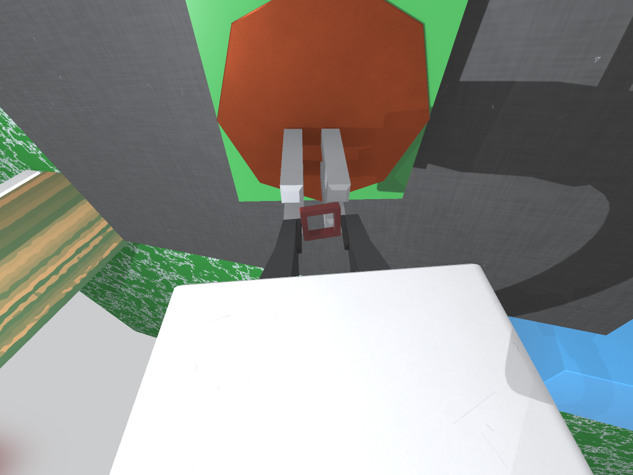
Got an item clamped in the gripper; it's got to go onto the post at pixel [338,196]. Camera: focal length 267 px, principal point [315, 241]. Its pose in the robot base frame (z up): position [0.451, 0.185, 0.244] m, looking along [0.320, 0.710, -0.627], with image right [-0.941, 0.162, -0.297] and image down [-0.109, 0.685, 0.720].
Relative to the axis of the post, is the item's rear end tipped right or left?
Right
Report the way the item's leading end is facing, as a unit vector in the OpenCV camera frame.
[-0.14, -0.72, 0.68]
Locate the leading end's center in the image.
[320, 219]
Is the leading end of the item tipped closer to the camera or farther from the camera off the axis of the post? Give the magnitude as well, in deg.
Farther, 2°
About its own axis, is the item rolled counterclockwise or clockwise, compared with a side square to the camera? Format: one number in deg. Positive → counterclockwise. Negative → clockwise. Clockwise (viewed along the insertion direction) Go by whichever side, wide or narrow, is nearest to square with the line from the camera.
-6
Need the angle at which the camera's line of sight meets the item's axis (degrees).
42°
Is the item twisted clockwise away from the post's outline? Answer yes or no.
No
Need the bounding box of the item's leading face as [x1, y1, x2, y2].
[299, 201, 339, 235]
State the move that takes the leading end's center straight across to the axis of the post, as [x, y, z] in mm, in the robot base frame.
[-10.5, -6.9, -3.2]
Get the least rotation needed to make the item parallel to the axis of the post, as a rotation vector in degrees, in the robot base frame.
[-2, 6, -1]
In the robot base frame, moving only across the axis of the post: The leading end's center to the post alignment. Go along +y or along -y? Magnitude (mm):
-y, 6.9 mm
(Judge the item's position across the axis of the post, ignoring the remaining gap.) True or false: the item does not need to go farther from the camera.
True
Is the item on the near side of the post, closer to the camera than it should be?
No
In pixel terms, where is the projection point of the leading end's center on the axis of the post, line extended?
[340, 205]
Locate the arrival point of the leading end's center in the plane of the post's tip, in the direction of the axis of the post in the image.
[319, 209]
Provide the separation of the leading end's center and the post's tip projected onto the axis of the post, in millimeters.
7.5 mm
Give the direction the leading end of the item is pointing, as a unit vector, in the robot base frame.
[0.43, -0.03, -0.90]
